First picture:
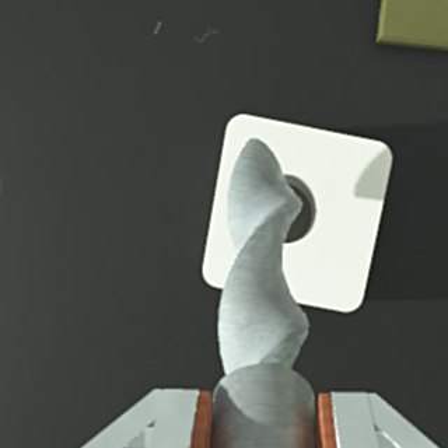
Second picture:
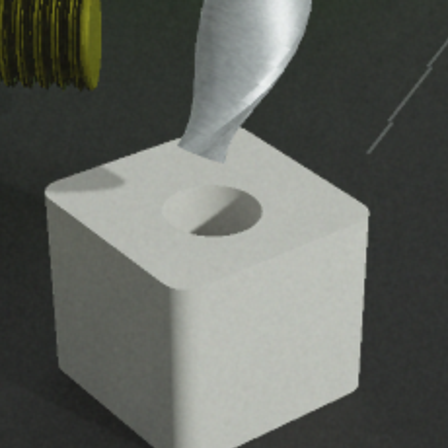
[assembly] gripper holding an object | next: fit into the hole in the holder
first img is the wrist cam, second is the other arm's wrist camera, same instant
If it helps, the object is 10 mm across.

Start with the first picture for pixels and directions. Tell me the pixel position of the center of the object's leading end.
(264, 169)

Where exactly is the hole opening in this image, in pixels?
(285, 209)

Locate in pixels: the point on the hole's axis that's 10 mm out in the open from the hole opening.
(286, 206)

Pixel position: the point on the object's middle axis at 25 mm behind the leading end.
(264, 275)

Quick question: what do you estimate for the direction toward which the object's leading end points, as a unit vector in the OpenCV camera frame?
[0.00, -0.71, 0.70]

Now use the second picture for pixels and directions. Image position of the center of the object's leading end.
(201, 154)

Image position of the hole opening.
(212, 210)

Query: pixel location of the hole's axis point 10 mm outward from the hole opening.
(212, 122)

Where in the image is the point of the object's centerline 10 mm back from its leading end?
(239, 55)

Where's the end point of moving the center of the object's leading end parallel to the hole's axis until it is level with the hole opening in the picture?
(202, 239)

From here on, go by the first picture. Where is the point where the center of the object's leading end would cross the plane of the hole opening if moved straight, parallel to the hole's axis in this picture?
(264, 175)

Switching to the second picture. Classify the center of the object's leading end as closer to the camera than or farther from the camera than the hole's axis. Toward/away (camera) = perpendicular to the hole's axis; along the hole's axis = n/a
closer

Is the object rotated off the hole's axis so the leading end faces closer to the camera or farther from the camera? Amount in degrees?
25.9° closer

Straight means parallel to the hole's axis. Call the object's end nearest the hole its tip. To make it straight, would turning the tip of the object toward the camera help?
No

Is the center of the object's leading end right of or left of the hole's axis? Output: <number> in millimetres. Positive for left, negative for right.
1
